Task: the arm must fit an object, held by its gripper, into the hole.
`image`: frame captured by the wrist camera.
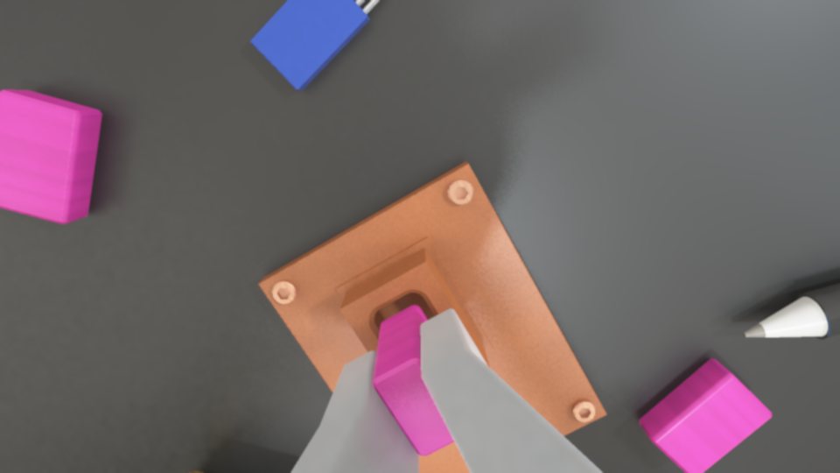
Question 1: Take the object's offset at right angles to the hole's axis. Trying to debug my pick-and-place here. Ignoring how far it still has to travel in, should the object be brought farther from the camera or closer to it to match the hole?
Closer

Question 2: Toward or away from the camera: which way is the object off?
Away from the camera

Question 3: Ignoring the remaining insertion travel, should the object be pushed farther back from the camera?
No.
